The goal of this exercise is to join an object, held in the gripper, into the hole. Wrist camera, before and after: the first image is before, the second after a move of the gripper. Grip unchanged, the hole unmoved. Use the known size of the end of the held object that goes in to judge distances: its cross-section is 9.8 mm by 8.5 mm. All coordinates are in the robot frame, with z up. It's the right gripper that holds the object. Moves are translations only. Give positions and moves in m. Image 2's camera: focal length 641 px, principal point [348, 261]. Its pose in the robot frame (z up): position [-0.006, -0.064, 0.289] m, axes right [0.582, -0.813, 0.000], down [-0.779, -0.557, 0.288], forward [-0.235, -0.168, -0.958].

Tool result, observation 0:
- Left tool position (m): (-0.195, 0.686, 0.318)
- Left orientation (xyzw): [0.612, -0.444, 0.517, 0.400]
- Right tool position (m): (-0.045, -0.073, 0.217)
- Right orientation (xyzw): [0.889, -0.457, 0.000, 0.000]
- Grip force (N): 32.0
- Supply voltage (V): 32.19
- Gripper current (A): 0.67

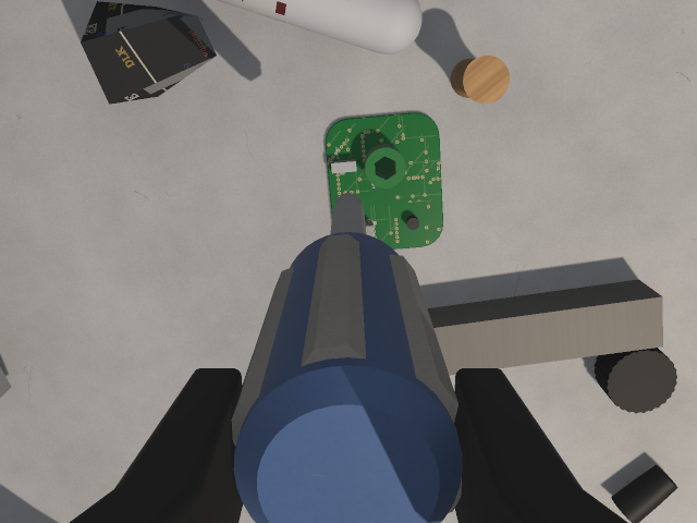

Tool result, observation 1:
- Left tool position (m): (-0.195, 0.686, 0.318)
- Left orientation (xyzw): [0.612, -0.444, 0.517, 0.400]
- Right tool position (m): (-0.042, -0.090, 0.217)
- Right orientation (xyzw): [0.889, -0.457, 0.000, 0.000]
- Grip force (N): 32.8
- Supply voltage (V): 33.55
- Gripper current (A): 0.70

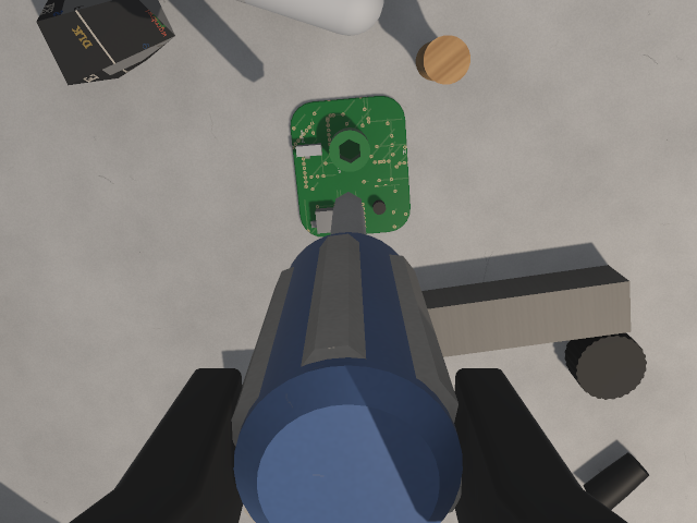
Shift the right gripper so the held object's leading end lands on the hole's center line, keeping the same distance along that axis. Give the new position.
(-0.034, -0.085, 0.217)
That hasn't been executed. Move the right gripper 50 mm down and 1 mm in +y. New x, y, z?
(-0.042, -0.089, 0.167)
